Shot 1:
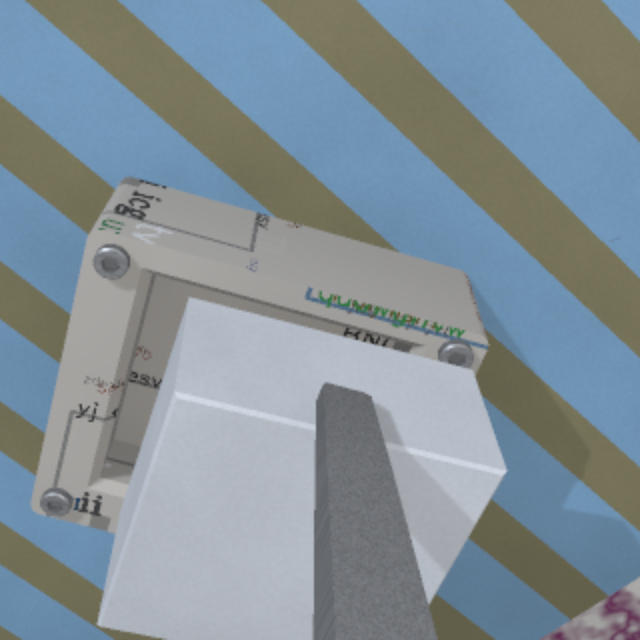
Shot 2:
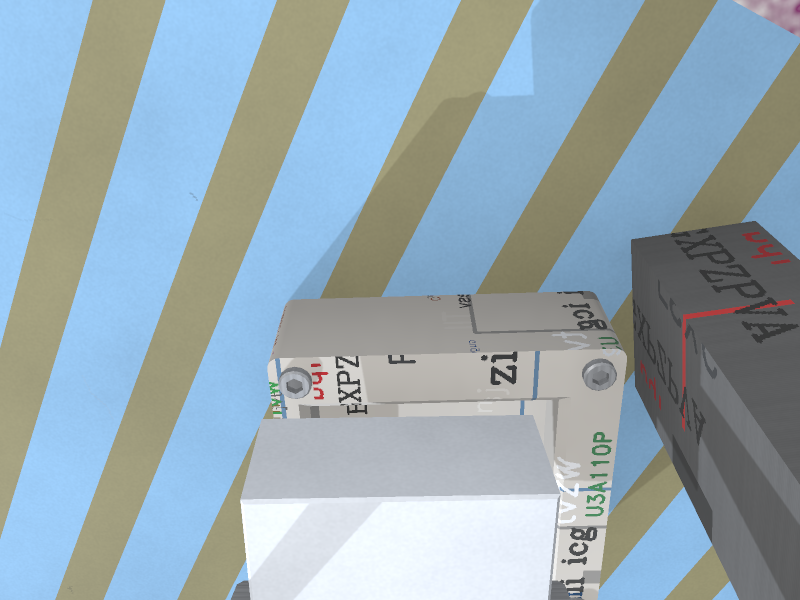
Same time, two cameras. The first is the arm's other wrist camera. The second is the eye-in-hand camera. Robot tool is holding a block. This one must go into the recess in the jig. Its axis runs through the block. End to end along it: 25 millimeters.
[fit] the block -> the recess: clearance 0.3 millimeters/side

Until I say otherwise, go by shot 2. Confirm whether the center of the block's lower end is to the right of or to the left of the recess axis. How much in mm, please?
8 mm left
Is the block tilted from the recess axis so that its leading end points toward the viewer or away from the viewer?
away
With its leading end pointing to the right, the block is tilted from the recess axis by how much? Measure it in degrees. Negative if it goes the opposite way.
-2
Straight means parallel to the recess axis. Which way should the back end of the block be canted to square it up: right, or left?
It should be canted left.
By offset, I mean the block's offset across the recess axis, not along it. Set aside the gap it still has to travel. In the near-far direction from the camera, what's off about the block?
It's too near the camera.
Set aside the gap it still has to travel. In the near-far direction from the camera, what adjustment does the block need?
Move it farther from the camera.
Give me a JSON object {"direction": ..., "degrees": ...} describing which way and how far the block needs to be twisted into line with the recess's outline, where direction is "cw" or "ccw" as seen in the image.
{"direction": "ccw", "degrees": 2}
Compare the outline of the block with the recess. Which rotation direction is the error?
Clockwise
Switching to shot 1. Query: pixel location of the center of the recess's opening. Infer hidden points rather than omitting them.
(247, 421)
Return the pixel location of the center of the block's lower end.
(288, 441)
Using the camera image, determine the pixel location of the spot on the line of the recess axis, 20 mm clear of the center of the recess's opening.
(237, 492)
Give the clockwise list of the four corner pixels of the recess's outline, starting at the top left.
(149, 279), (413, 351), (332, 543), (97, 483)
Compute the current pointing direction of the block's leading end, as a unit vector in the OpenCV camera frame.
[-0.02, -0.44, 0.90]
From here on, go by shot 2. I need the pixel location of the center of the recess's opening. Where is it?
(435, 504)
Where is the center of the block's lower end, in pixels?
(398, 524)
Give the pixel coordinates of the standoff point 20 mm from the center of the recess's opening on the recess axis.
(440, 574)
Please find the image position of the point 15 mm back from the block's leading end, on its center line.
(399, 577)
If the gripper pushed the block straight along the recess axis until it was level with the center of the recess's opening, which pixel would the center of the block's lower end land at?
(398, 481)
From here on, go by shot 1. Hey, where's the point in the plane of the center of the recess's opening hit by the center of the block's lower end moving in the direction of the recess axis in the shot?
(291, 398)
